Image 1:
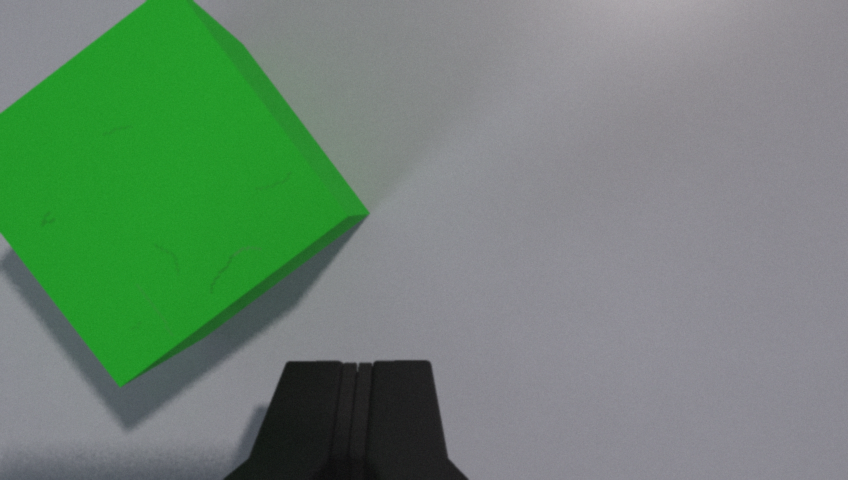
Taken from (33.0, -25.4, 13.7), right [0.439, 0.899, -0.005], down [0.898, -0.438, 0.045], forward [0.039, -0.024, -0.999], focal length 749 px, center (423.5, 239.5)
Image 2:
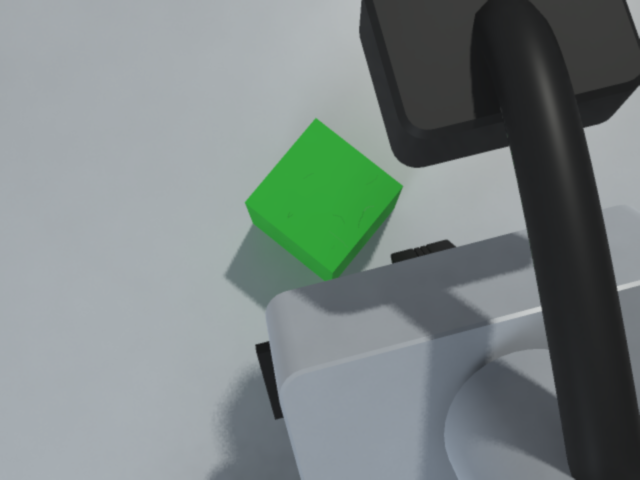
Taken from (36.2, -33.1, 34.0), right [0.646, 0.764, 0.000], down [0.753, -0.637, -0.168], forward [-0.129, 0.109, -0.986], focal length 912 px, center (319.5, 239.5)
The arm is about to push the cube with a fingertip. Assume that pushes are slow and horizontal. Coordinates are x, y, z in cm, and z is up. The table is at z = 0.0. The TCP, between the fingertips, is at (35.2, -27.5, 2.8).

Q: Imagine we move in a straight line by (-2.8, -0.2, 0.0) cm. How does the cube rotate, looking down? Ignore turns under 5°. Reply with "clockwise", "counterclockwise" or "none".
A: counterclockwise

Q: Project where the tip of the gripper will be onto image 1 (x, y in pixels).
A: (261, 236)

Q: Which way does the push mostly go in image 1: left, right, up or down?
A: up

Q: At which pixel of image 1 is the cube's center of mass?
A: (191, 190)

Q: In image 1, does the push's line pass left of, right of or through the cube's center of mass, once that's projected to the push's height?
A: Right of it

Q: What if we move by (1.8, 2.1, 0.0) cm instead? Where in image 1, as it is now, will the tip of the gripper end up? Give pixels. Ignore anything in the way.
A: (542, 448)

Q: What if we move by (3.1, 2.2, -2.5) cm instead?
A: (554, 463)

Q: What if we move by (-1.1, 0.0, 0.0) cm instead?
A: (328, 333)
